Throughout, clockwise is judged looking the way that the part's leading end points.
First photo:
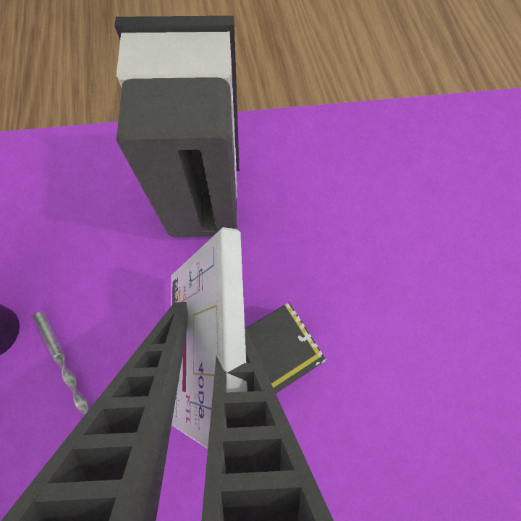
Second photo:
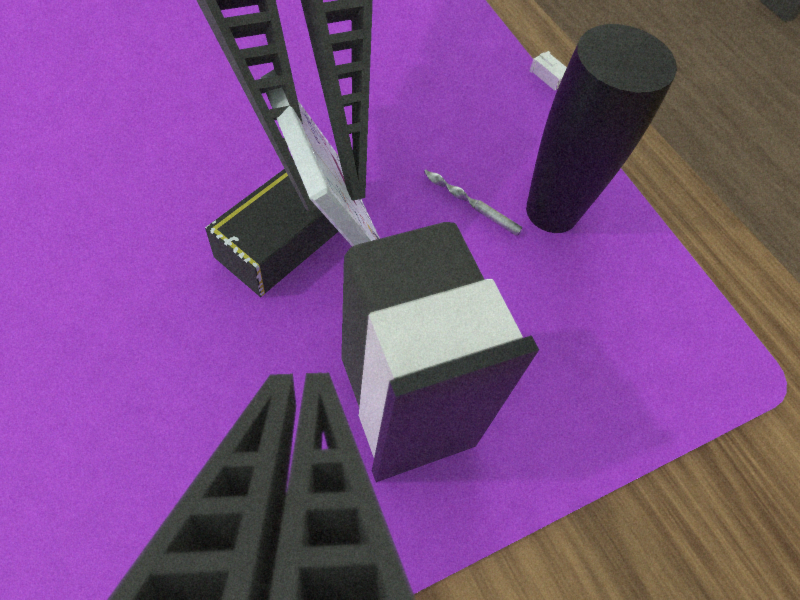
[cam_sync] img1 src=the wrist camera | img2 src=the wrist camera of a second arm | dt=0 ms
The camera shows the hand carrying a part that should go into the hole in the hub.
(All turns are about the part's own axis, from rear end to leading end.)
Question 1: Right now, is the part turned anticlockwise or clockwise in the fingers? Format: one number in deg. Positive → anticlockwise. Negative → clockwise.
-25
